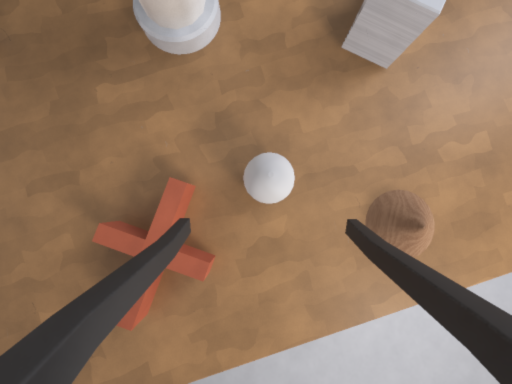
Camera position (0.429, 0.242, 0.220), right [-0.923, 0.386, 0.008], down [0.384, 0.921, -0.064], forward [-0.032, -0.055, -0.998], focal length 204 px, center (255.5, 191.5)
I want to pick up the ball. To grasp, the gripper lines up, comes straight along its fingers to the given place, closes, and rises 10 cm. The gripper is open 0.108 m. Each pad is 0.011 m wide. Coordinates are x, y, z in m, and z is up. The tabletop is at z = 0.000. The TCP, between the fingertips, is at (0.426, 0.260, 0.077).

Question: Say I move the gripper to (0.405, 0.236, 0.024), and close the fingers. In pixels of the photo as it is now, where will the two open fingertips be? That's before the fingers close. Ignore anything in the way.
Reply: (218, 188) and (330, 189)

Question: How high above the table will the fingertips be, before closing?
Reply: 0.024 m

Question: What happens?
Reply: It's held firmly, and lifts cleanly.

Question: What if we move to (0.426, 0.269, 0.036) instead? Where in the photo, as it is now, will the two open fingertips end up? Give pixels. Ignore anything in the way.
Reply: (208, 230) and (329, 231)

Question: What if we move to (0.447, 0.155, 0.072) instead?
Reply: (113, 104) and (258, 106)
